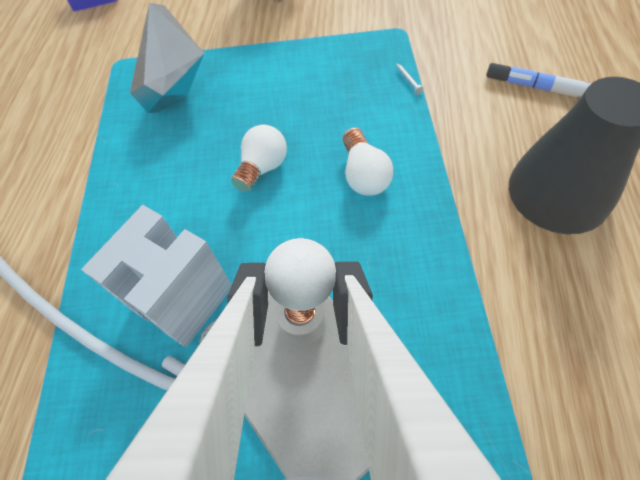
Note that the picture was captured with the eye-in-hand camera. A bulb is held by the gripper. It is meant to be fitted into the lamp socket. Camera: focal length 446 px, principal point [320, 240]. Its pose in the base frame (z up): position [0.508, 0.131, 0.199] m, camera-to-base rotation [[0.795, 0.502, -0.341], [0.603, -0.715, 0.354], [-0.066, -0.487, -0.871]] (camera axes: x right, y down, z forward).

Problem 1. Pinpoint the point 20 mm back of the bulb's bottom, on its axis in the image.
[300, 284]
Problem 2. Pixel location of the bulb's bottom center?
[300, 310]
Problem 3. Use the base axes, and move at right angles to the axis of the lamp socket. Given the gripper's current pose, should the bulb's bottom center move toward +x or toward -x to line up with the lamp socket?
-x
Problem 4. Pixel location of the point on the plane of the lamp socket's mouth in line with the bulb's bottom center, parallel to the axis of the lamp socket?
[303, 320]
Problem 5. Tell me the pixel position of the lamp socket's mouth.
[299, 310]
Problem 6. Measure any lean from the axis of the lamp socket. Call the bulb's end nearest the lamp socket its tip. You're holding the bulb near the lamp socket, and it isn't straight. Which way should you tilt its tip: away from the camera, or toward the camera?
away
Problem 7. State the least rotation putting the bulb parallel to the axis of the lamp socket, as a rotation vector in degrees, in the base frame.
[9, 0, 0]
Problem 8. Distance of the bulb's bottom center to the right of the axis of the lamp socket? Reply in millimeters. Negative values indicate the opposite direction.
0.2
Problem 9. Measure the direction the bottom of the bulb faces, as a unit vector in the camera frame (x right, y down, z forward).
[-0.04, 0.59, 0.80]
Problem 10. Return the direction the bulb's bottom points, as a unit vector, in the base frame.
[-0.01, -0.16, -0.99]
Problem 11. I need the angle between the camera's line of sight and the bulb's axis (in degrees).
27.4
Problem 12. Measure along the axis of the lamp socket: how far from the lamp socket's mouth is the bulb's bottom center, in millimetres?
12.1 mm
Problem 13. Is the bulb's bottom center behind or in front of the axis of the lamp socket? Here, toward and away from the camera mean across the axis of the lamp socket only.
In front
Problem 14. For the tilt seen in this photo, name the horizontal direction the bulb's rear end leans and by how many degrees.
Right, 7.9°
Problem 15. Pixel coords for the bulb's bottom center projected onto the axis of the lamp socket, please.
[296, 300]
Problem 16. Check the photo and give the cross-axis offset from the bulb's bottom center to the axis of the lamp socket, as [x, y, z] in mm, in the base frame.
[-3.8, 2.5, 0.0]
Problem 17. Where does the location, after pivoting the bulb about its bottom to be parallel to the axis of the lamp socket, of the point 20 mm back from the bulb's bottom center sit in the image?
[294, 290]
